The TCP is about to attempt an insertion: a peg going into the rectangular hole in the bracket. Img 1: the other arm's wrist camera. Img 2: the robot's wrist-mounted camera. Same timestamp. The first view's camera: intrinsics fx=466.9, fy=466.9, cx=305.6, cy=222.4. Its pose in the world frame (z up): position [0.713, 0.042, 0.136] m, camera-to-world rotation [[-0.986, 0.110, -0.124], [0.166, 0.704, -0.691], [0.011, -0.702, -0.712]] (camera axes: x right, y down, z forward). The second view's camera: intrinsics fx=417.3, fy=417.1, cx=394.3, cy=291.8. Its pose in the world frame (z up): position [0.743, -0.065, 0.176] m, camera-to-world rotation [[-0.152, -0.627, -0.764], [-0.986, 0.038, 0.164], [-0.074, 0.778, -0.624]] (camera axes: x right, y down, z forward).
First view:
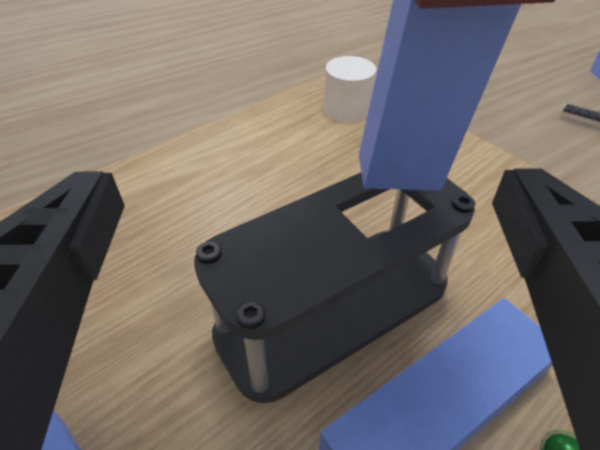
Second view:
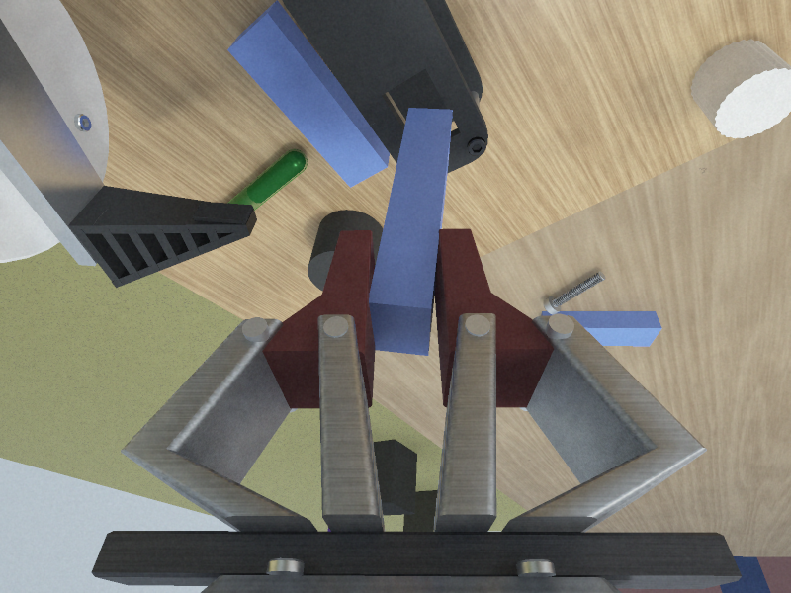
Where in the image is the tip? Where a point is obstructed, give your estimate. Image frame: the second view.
(429,139)
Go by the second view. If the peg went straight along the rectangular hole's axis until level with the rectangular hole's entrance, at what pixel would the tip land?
(430,123)
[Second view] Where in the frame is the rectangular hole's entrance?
(422,114)
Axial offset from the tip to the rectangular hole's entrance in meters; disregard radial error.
0.0105 m
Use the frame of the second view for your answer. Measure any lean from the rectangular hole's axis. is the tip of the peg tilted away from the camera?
no
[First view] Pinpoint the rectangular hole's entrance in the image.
(385,206)
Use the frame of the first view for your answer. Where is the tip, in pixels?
(398,172)
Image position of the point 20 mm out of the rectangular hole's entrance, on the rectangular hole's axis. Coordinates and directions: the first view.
(395,152)
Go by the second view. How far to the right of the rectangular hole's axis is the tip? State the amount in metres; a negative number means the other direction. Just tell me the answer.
0.0029
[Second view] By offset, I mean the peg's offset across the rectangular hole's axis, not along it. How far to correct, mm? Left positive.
2.9 mm
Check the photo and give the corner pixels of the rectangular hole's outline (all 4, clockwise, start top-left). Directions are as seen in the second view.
(381,95), (425,68), (460,132), (419,153)
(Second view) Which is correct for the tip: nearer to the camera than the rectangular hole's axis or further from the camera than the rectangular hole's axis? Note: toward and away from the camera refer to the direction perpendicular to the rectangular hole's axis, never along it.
Further
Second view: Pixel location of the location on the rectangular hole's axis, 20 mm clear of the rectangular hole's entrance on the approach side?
(420,147)
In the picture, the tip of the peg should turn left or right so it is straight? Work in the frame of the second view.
left
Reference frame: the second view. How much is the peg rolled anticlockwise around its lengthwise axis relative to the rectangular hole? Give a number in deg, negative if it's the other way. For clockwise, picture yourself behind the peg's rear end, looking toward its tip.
-31
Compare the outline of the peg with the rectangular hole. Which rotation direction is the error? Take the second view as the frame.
Clockwise
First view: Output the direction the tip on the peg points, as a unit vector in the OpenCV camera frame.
[-0.08, 0.65, 0.75]
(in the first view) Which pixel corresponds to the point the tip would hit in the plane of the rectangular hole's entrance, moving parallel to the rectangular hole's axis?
(393,199)
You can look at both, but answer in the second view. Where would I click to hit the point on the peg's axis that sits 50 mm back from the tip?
(411,255)
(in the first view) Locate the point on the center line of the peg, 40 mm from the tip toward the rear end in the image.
(440,41)
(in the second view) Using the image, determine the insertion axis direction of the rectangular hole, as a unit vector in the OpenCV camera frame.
[0.07, -0.78, 0.62]
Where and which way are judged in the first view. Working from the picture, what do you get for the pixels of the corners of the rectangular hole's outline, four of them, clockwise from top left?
(335,205), (398,176), (435,206), (370,240)
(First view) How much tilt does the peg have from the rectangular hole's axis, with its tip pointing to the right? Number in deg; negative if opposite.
-5
